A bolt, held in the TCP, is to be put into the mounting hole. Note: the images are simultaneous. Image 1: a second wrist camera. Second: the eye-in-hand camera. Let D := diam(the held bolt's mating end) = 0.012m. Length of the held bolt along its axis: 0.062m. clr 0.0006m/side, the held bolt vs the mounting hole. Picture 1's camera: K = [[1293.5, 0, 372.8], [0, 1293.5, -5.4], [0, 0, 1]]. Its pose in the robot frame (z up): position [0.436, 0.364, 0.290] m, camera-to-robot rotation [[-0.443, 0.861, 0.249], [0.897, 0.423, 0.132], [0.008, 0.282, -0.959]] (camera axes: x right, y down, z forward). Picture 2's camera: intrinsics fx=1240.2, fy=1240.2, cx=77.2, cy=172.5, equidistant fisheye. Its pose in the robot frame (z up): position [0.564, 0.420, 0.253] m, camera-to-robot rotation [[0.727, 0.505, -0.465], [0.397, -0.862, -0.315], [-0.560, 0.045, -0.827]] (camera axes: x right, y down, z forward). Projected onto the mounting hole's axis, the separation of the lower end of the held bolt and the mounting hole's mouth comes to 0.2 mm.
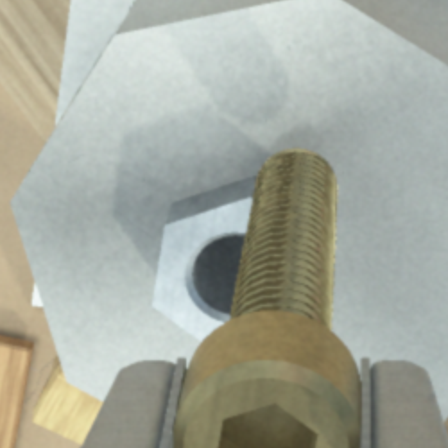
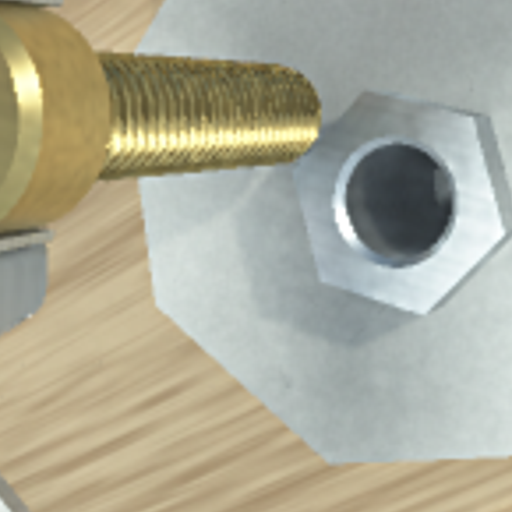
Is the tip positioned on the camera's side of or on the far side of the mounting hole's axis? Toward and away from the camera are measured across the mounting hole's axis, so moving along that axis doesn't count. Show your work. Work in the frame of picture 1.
Picture 1: tip at [296, 184], mounting hole at [236, 278]
Picture 2: tip at [278, 114], mounting hole at [395, 202]
Let g be the gap along the axis, d the offset away from picture 1's camera, and s the offset to the right in picture 1
s ≈ 6.6 mm
In picture 1 it looks -14.5 mm out along the axis: 0.49 g + 0.87 d - 0.03 s = -14.5
In picture 2 it looks 11.5 mm out along the axis: 0.34 g - 0.86 d - 0.39 s = 11.5
Solving: g = -0.1 mm, d = -16.4 mm
Final answer: Camera's side

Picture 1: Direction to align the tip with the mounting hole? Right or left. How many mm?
Left, 6.6 mm
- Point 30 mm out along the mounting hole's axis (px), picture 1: [213, 397]
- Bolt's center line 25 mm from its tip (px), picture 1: [287, 268]
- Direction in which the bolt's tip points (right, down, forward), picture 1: [-0.01, -0.28, 0.96]
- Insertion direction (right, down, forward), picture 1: [-0.01, -0.28, 0.96]
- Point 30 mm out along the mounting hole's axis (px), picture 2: [286, 223]
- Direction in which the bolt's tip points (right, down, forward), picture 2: [0.56, -0.04, 0.83]
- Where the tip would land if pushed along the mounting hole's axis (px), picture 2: [278, 114]
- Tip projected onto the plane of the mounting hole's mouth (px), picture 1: [296, 183]
